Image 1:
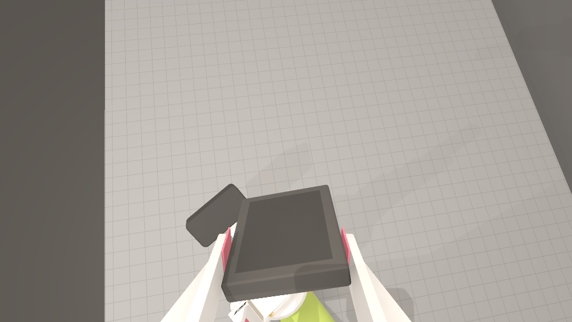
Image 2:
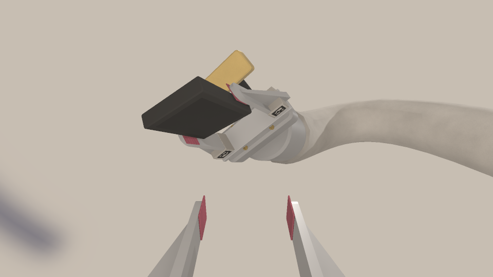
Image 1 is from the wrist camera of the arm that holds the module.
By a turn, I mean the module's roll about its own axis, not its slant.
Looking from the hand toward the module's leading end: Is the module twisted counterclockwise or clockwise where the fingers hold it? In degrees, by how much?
12 degrees counterclockwise
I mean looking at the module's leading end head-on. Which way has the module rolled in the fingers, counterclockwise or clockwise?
Clockwise
